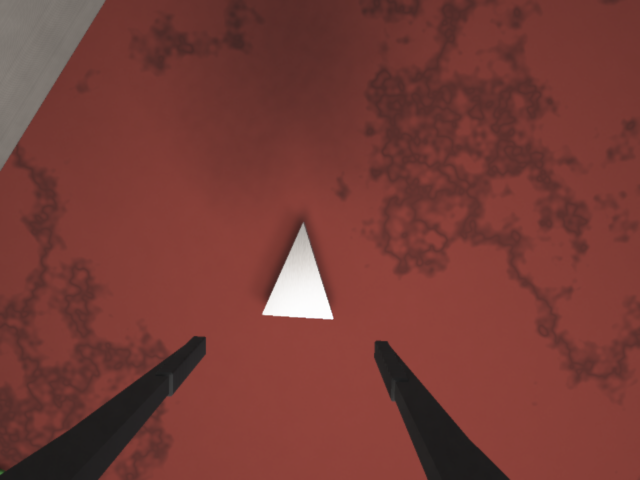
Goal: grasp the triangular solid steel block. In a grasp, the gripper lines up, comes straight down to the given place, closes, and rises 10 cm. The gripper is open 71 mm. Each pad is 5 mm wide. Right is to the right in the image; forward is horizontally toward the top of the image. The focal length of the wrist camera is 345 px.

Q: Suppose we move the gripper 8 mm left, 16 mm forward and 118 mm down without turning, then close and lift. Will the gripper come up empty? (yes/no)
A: no

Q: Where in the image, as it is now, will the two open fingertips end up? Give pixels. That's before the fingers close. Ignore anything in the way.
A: (245, 267) and (339, 269)

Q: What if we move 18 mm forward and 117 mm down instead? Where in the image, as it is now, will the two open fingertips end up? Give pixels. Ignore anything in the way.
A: (255, 264) and (349, 266)

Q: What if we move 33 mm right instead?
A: (283, 345) and (450, 349)

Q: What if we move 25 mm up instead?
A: (184, 371) and (385, 376)

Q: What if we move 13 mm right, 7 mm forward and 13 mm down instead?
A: (242, 320) and (397, 324)

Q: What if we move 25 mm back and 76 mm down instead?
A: (245, 339) and (354, 341)

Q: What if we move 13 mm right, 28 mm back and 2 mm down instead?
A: (238, 406) and (401, 410)

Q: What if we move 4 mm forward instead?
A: (205, 336) and (373, 340)

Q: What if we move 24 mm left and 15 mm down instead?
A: (165, 333) and (317, 337)
